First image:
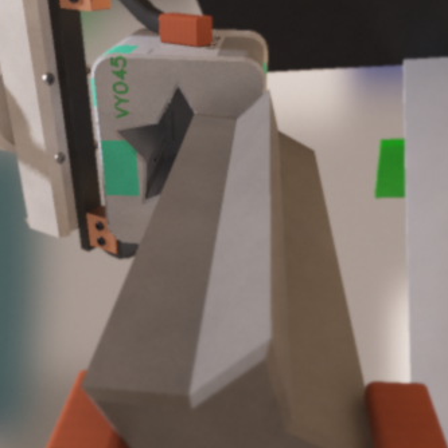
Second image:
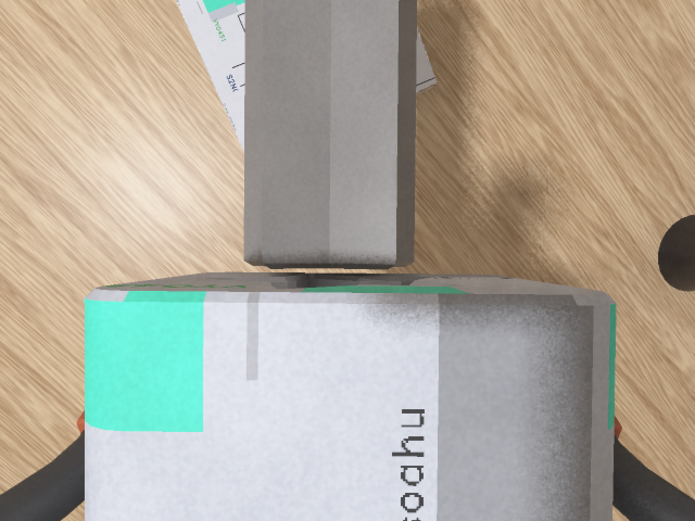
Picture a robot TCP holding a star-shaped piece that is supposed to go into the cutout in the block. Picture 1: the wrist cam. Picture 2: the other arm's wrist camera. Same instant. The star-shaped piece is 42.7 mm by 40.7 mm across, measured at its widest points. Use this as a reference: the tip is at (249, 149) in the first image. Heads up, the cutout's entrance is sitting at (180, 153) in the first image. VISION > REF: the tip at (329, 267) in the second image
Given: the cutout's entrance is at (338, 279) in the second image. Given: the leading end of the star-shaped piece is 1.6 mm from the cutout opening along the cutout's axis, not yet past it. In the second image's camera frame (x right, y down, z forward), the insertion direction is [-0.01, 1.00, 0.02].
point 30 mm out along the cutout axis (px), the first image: (166, 185)
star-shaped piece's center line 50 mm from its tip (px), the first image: (244, 209)
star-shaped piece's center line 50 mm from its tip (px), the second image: (331, 53)
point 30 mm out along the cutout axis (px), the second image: (340, 115)
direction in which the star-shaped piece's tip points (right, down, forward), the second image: [-0.01, 1.00, 0.02]
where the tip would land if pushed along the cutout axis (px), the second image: (329, 273)
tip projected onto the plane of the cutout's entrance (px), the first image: (249, 148)
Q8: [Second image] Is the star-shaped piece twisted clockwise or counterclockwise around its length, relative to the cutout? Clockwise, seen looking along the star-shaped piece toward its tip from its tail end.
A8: clockwise
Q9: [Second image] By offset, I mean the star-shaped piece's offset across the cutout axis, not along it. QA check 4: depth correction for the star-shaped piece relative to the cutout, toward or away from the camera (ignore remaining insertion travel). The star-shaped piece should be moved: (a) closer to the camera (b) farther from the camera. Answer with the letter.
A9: a
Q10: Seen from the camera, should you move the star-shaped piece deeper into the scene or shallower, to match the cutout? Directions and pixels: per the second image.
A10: Shallower
